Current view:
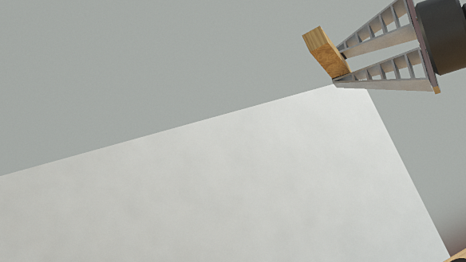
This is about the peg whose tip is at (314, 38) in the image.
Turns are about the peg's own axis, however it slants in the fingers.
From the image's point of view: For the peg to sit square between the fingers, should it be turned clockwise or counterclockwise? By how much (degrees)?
Clockwise, 11°
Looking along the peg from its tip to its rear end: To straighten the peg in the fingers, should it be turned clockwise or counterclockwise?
Clockwise
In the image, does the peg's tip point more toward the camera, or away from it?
Toward
